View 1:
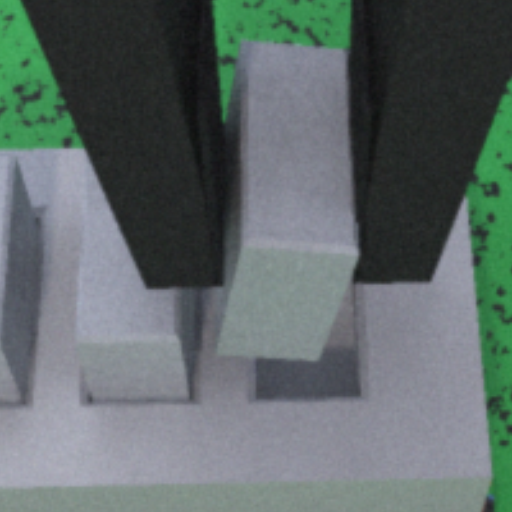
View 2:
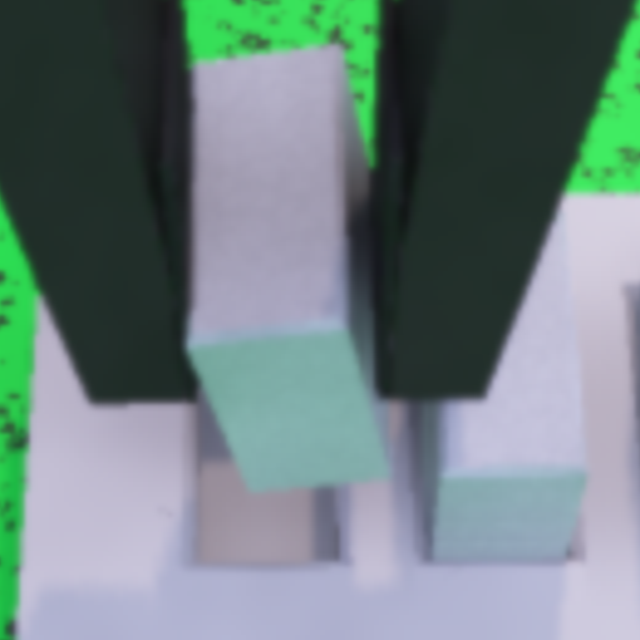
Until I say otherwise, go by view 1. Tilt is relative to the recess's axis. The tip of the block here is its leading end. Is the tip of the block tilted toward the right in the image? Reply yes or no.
no
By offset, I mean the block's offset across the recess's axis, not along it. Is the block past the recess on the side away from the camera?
No
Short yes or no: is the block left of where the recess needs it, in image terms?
Yes
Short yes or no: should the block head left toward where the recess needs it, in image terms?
No
